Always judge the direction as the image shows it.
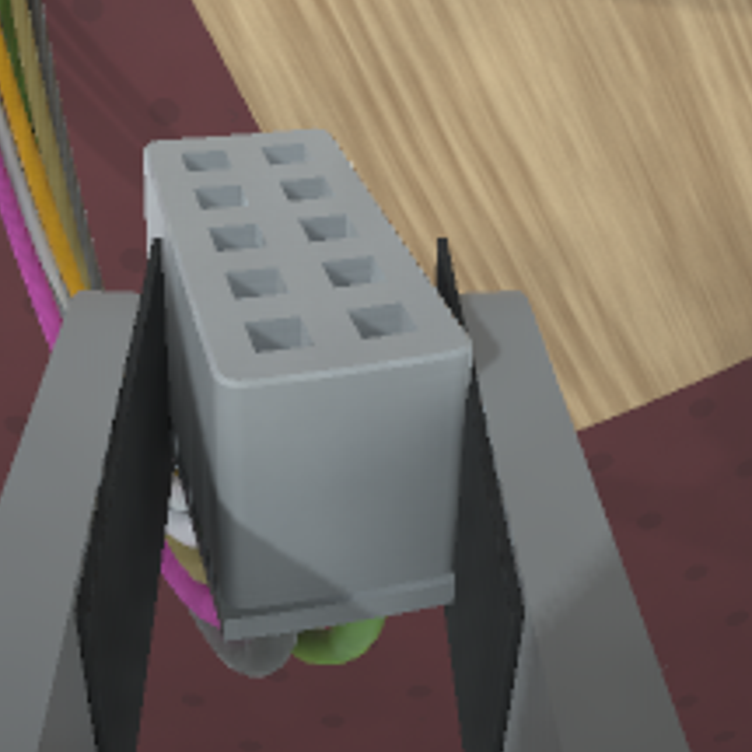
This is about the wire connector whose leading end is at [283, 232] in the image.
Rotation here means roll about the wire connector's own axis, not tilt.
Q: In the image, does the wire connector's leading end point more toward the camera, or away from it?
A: Toward

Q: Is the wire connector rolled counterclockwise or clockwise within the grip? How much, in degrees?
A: Counterclockwise, 13°
